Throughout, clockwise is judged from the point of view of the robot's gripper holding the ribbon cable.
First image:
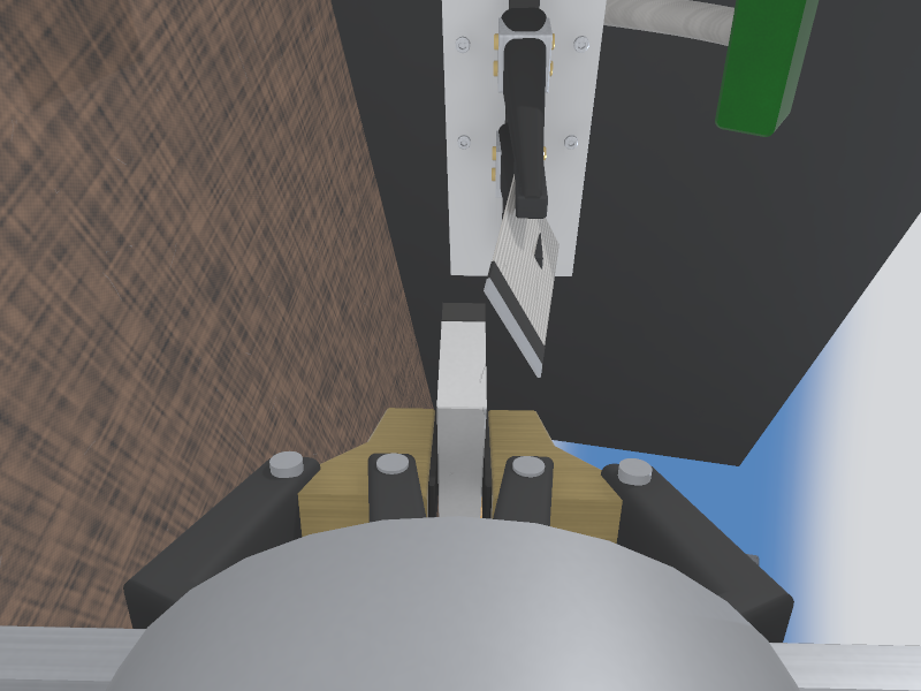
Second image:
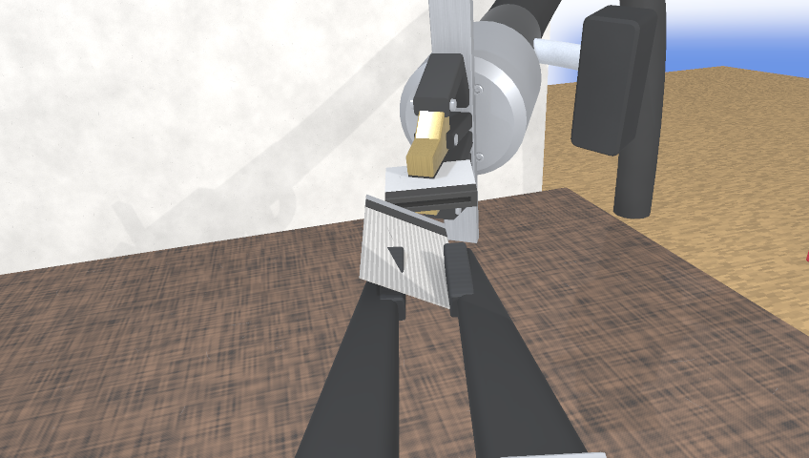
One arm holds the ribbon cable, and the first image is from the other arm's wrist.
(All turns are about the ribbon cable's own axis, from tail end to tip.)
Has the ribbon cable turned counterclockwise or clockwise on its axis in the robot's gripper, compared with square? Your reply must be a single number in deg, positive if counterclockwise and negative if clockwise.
-27
